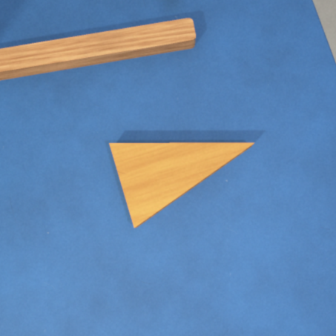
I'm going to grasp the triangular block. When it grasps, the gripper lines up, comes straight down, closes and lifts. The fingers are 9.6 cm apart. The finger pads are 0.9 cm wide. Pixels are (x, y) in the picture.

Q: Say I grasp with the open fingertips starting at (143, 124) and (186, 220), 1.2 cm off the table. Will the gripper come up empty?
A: No.
